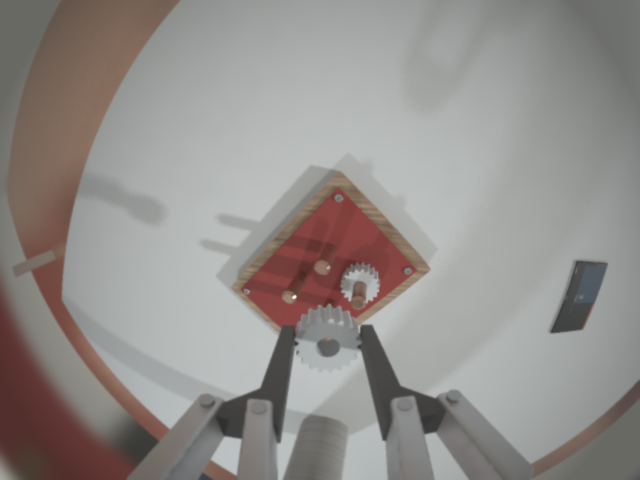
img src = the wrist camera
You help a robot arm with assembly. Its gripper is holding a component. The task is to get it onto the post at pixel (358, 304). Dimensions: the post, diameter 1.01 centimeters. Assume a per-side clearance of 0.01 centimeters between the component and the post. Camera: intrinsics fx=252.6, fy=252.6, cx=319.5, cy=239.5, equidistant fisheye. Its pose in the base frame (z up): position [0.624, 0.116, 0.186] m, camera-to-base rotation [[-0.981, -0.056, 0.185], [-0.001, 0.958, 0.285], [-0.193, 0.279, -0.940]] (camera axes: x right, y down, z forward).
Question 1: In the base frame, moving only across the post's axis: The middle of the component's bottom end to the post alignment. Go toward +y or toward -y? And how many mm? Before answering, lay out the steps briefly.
Move to the right ≈ 13.7 mm, along [-0.99, 0.11, 0.00]
Move further from the camera ≈ 10.2 mm, along [0.11, 0.99, 0.00]
y: 13.7 × 0.11 + 10.2 × 0.99 = 11.6 mm
Final answer: +y, 11.6 mm
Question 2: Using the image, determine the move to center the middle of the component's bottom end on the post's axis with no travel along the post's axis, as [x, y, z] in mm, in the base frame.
[-12.5, 11.7, 0.0]
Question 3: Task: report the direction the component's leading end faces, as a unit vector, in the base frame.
[0.19, 0.09, -0.98]
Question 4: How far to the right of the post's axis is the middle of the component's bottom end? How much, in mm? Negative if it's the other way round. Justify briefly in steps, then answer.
Leading end at (327, 331), post at (358, 304)
Gap along the axis ≈ 47.0 mm
Pushed straight on, it lands at (339, 286)
Its miss has a component of 21.4 px to the left
Scale that way ≈ 1.56 px/mm
Offset = 21.4 / 1.56 = 13.7 mm
Final answer: -13.7
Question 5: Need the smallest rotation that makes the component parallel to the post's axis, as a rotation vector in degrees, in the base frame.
[-5, 11, 0]
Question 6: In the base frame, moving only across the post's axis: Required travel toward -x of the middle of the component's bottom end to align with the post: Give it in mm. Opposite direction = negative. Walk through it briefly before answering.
Move to the right ≈ 13.7 mm, along [-0.99, 0.11, 0.00]
Move further from the camera ≈ 10.2 mm, along [0.11, 0.99, 0.00]
x: 13.7 × -0.99 + 10.2 × 0.11 = -12.4 mm
Final answer: 12.4
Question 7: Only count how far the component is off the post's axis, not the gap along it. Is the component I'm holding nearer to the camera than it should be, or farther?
It's nearer than it should be.
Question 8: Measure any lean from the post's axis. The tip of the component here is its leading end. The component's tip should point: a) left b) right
b
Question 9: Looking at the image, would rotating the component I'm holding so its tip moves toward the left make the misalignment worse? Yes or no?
Yes
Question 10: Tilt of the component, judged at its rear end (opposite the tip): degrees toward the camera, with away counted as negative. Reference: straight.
7°
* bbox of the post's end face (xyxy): [352, 299, 363, 308]
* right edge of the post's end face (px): (363, 305)
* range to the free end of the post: 16.5 cm
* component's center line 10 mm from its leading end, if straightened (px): (323, 344)
